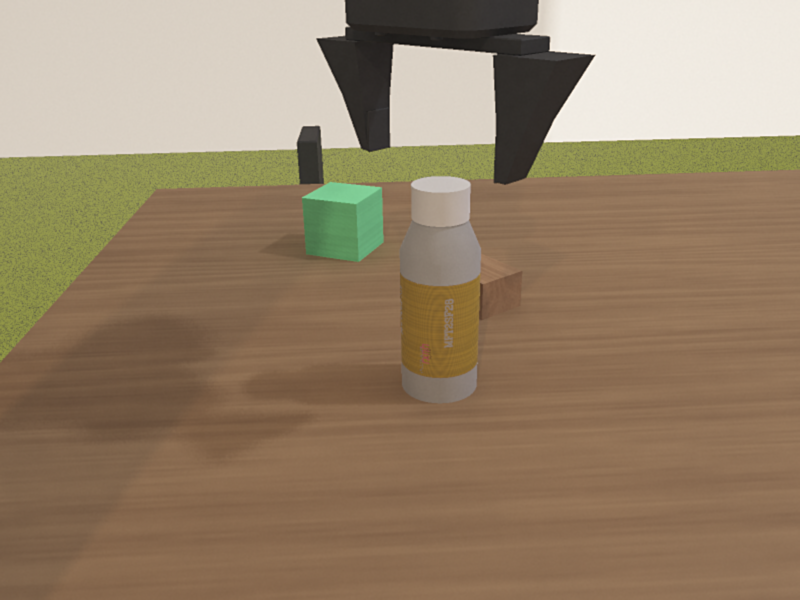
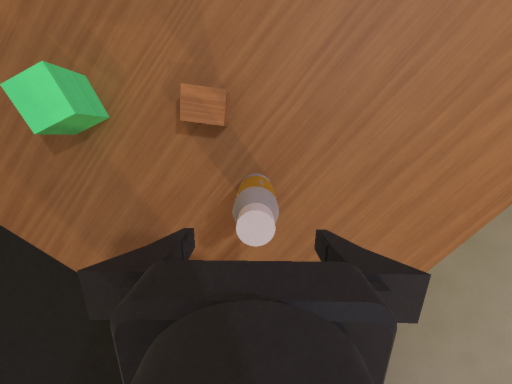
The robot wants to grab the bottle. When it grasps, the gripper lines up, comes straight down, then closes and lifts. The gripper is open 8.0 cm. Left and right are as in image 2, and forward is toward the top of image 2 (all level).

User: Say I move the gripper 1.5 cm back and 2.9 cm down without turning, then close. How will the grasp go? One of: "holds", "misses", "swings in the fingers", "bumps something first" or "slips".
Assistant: slips

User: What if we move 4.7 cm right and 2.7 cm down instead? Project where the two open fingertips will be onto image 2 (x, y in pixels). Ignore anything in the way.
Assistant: [264, 220] and [365, 222]

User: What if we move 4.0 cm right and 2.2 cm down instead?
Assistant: [254, 223] and [358, 224]

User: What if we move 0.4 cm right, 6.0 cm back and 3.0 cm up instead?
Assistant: [195, 351] and [327, 353]
